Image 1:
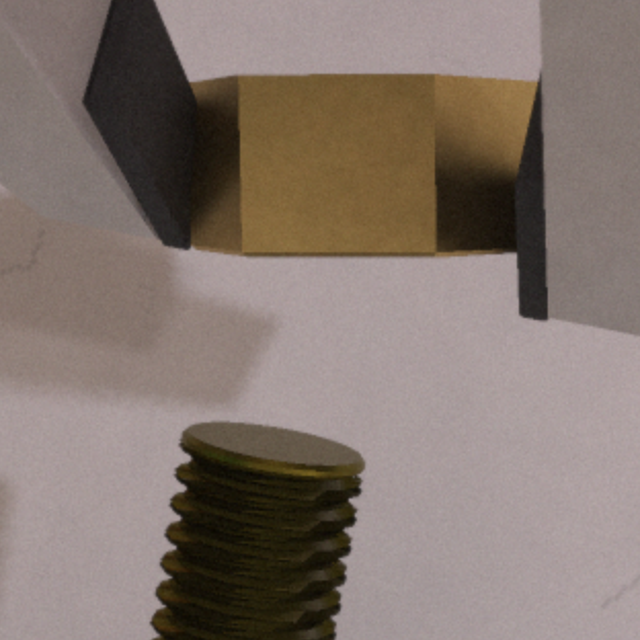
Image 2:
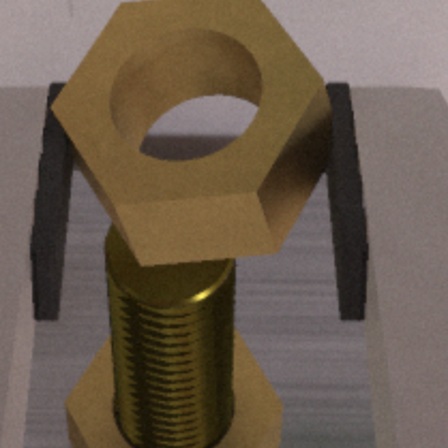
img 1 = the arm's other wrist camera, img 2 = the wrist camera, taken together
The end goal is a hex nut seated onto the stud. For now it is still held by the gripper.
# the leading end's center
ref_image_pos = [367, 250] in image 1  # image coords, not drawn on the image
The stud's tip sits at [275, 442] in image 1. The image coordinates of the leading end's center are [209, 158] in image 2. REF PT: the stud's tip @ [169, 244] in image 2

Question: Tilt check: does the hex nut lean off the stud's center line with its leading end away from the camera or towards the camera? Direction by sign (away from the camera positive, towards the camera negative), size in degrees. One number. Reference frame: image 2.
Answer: -0.7
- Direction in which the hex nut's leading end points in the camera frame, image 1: [0.00, 0.99, 0.15]
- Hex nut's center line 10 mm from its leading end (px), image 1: [365, 85]
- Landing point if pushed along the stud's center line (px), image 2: [208, 232]
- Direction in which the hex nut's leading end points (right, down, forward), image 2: [0.19, 0.64, 0.75]
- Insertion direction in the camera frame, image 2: [0.00, 0.64, 0.77]
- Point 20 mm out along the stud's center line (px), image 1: [329, 122]
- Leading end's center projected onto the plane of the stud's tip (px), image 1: [332, 450]

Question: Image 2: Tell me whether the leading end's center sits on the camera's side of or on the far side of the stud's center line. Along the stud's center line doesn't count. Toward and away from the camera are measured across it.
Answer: Far side

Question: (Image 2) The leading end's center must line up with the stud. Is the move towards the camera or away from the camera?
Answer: Towards

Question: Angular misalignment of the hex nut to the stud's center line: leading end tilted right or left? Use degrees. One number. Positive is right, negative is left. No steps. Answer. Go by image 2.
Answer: 10.8
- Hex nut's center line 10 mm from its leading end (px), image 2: [186, 94]

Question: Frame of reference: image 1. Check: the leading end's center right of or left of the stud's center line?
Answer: Right

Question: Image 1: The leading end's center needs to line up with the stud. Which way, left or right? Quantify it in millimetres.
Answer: Left, 3.6 mm
